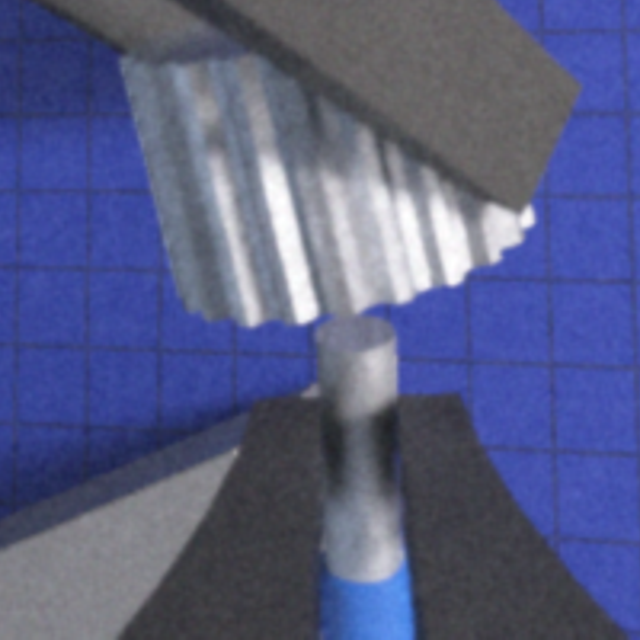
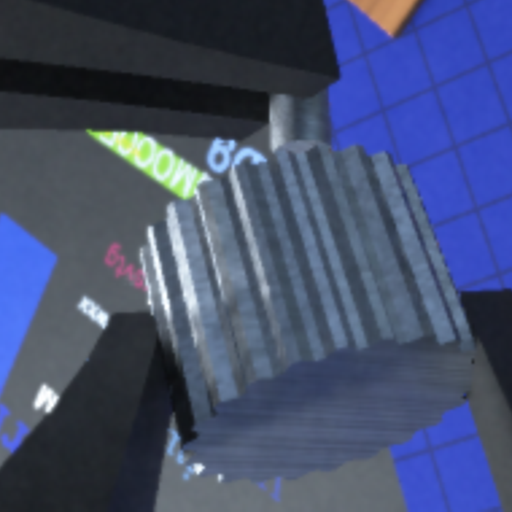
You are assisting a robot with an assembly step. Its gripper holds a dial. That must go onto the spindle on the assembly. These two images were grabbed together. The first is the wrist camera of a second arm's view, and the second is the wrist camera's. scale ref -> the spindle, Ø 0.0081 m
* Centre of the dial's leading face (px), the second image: (280, 226)
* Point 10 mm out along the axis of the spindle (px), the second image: (307, 226)
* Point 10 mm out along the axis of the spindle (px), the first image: (351, 241)
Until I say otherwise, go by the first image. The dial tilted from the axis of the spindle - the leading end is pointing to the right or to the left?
Right
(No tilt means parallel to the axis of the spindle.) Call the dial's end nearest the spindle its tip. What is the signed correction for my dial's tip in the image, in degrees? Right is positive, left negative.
-11°
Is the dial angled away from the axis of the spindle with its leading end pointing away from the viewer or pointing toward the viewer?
Toward
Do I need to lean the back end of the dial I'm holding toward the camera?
Yes.
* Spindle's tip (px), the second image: (302, 154)
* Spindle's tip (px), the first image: (355, 333)
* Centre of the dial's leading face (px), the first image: (355, 250)
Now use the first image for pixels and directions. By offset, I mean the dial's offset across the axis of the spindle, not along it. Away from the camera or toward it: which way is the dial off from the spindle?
toward
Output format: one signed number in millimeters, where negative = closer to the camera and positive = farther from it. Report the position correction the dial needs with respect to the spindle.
4
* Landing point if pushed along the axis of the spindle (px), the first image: (359, 353)
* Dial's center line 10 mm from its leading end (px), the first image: (331, 152)
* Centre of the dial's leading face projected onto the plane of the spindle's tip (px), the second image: (275, 146)
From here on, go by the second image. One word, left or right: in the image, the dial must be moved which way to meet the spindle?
right
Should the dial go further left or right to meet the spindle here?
right
